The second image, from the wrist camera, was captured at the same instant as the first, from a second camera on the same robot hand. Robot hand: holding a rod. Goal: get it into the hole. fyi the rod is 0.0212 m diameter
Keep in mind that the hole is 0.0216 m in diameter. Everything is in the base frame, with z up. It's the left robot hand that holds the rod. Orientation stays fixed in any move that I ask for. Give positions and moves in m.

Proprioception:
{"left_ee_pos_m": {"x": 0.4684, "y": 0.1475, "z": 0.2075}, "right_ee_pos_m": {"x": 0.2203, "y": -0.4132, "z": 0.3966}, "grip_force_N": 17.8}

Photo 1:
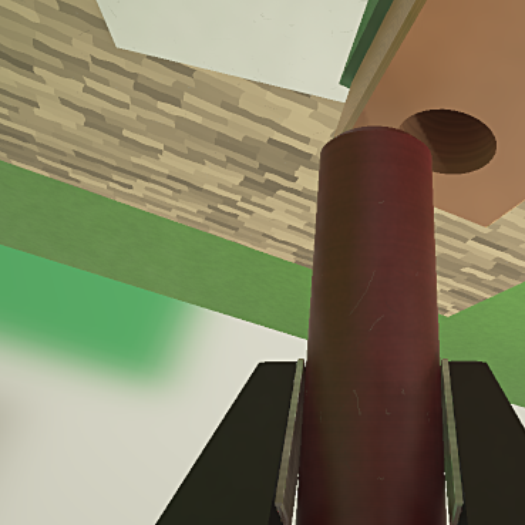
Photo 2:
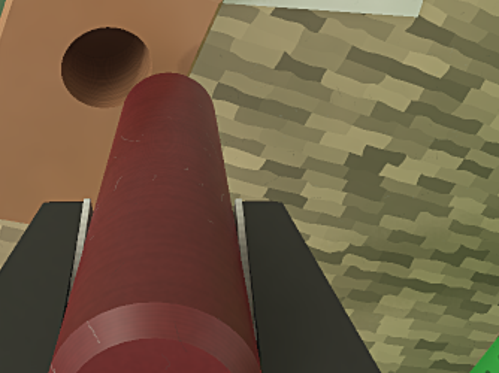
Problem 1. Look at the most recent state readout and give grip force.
17.8 N

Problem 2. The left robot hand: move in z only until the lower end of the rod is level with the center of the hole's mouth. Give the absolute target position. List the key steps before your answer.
Now at {"x": 0.4684, "y": 0.1475, "z": 0.2075}
Move by {"x": 0.0000, "y": 0.0000, "z": -0.0101}
x: 0.4684 + 0.0000 = 0.4684
y: 0.1475 + 0.0000 = 0.1475
z: 0.2075 - 0.0101 = 0.1974
=> {"x": 0.4684, "y": 0.1475, "z": 0.1974}
